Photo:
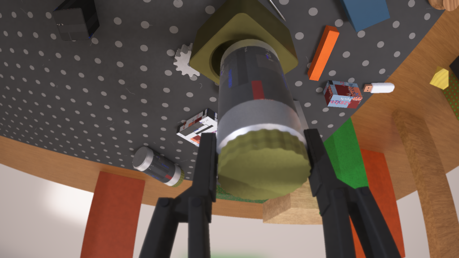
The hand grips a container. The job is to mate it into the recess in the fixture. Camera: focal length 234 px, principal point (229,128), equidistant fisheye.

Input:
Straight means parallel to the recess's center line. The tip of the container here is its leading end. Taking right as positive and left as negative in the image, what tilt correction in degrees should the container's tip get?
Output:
3°
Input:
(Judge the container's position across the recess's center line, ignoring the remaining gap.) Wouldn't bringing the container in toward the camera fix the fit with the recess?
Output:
No
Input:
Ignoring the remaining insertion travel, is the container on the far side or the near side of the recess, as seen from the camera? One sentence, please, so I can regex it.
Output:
It is on the near side.
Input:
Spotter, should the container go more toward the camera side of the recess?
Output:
No
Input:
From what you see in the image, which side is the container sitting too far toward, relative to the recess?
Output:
The right
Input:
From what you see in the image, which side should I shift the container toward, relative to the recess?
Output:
The left
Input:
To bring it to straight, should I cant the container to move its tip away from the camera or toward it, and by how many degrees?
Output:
Tip toward the camera, 10°
